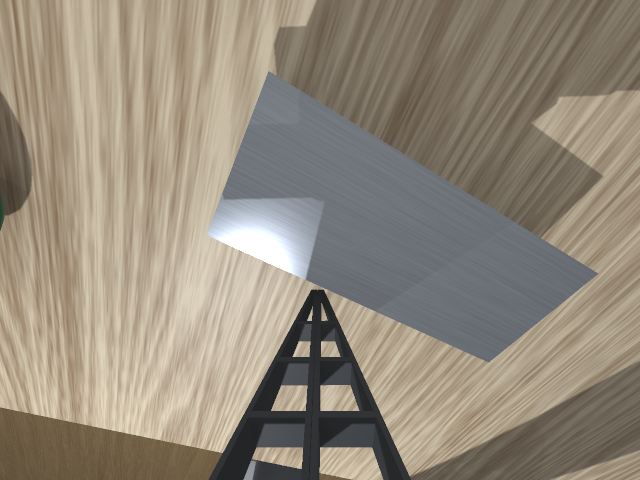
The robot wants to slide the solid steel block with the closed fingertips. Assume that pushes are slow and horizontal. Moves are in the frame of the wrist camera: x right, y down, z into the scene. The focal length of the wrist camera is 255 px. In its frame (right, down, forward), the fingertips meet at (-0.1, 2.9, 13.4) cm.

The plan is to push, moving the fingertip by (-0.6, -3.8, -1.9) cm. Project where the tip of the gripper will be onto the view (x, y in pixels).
(304, 219)

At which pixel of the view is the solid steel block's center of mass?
(395, 234)

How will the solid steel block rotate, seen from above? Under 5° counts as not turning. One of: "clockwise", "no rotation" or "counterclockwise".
clockwise
